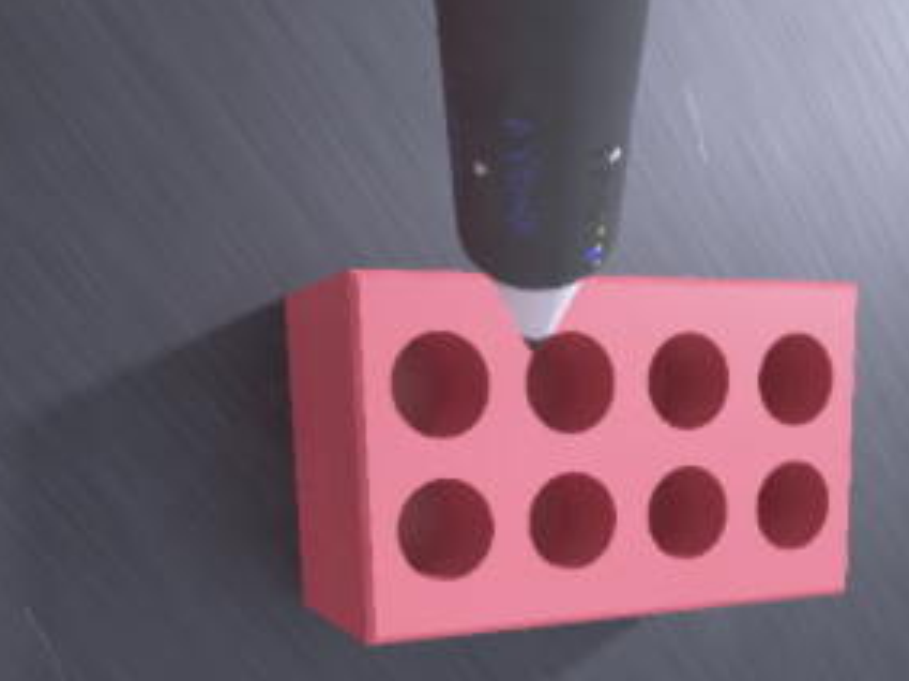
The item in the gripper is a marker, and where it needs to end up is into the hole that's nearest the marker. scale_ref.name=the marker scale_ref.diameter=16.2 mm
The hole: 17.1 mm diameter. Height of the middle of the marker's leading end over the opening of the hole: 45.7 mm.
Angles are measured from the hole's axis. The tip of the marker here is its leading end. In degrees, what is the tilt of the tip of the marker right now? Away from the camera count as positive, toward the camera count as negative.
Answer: +22°

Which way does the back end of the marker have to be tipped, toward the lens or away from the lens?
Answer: Away from the lens

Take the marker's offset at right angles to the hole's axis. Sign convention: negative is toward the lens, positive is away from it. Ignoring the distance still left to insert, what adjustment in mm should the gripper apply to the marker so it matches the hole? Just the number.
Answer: 4.2

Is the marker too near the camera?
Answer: Yes

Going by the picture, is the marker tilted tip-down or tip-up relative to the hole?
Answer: tip-down

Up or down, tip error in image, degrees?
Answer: Down 28°
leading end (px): [535, 347]
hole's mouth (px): [441, 385]
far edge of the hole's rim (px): [490, 380]
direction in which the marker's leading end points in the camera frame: [0.00, 0.25, 0.97]
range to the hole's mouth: 18.4 cm
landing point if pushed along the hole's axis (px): [413, 362]
